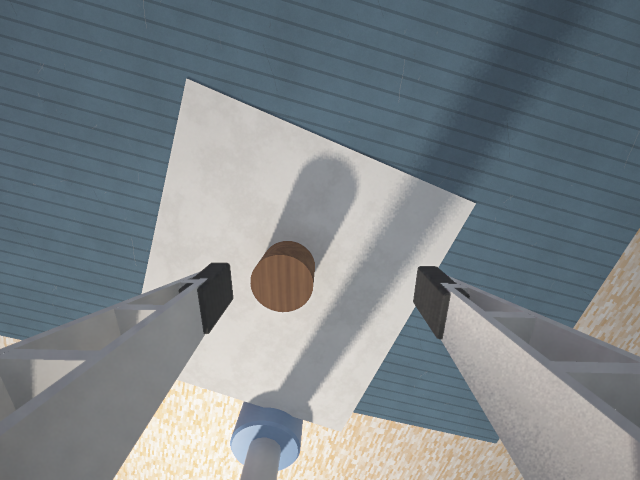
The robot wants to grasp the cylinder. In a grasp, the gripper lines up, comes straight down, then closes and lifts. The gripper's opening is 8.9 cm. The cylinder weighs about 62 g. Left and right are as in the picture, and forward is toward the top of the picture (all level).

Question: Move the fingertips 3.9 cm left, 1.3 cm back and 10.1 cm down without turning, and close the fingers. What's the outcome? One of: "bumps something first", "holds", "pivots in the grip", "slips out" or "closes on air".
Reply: slips out
